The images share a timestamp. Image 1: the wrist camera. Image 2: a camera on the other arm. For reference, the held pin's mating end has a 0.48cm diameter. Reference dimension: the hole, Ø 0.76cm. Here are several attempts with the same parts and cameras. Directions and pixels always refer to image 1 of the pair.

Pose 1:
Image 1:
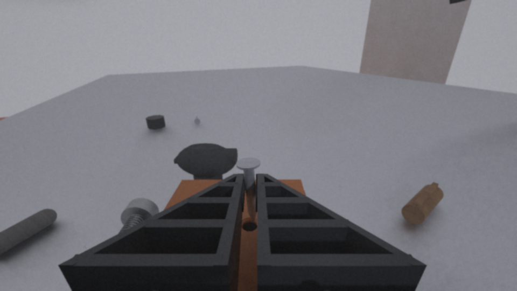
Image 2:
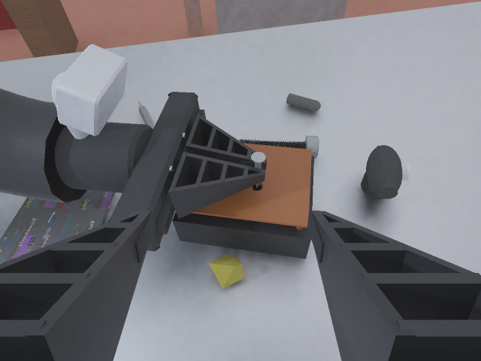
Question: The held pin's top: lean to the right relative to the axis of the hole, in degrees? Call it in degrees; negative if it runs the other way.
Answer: -3

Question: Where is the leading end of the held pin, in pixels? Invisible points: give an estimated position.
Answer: (253, 222)

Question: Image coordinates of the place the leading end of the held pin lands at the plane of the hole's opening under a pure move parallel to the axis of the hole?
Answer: (253, 223)

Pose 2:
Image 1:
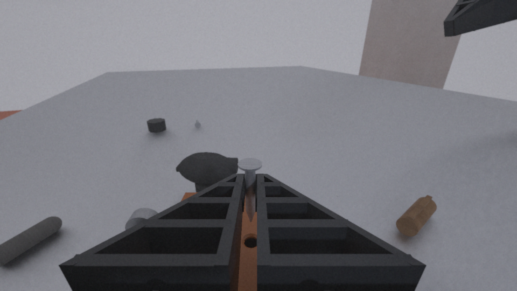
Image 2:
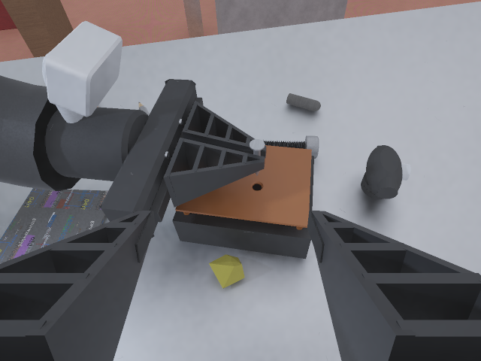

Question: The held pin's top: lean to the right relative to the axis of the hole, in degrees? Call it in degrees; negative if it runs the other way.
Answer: 0

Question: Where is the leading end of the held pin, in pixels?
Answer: (250, 221)

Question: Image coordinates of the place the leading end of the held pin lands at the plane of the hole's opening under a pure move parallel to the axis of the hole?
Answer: (251, 240)

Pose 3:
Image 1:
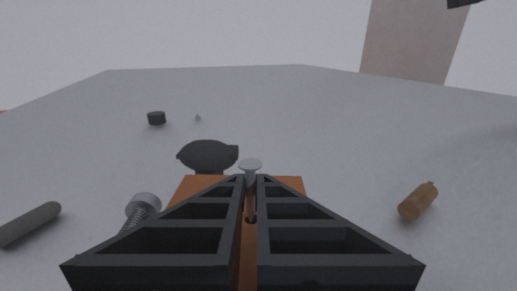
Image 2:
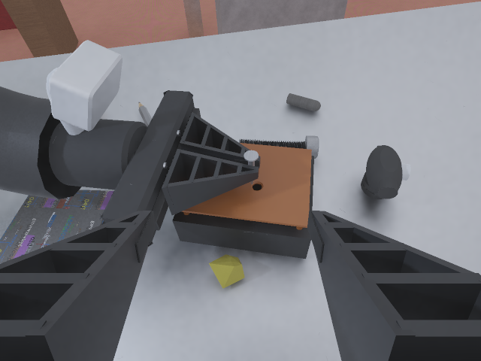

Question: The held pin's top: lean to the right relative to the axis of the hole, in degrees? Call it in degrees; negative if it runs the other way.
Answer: 0

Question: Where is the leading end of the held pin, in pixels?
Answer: (250, 221)

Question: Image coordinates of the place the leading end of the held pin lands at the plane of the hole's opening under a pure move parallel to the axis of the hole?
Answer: (250, 223)

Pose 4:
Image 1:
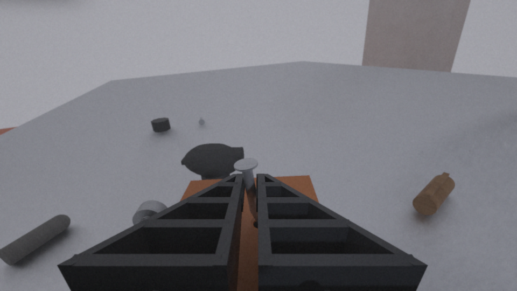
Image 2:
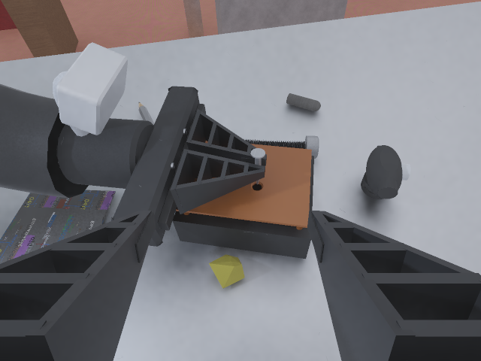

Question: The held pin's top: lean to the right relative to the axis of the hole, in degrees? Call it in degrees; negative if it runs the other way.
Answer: -5

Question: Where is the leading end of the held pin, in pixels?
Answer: (257, 221)

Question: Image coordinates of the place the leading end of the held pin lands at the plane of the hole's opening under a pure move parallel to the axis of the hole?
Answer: (257, 221)

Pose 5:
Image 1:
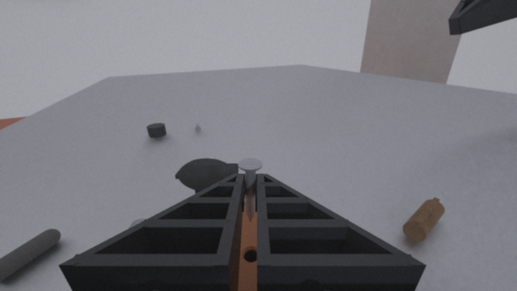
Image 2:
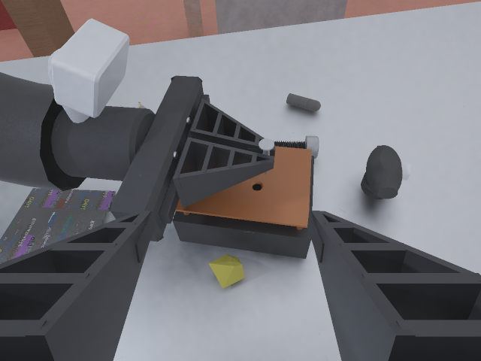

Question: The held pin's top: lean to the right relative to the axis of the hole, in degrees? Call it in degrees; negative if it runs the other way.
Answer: +2

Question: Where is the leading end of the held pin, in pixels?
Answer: (250, 221)

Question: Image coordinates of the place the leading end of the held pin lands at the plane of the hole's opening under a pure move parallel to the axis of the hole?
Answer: (251, 243)

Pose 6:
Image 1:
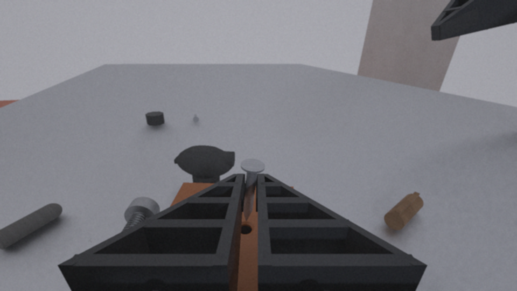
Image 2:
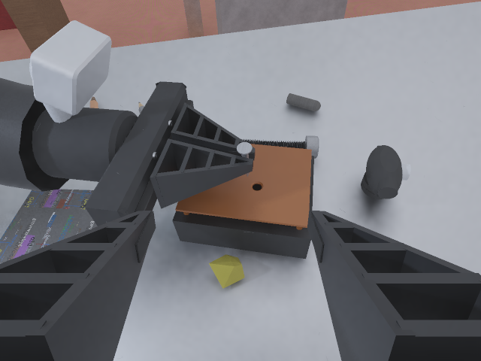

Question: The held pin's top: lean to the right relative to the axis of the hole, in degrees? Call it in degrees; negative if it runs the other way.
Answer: +5

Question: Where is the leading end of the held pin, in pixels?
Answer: (246, 220)

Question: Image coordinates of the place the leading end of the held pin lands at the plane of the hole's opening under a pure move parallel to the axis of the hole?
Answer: (246, 237)
